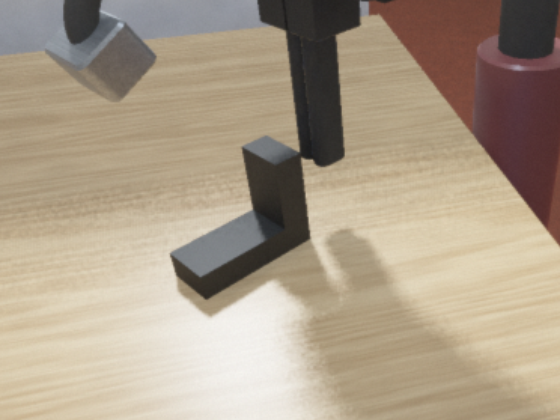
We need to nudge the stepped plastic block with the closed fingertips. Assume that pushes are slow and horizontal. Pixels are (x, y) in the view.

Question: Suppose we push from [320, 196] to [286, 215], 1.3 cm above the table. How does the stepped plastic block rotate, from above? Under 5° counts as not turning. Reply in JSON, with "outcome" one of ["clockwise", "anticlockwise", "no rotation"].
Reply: {"outcome": "no rotation"}
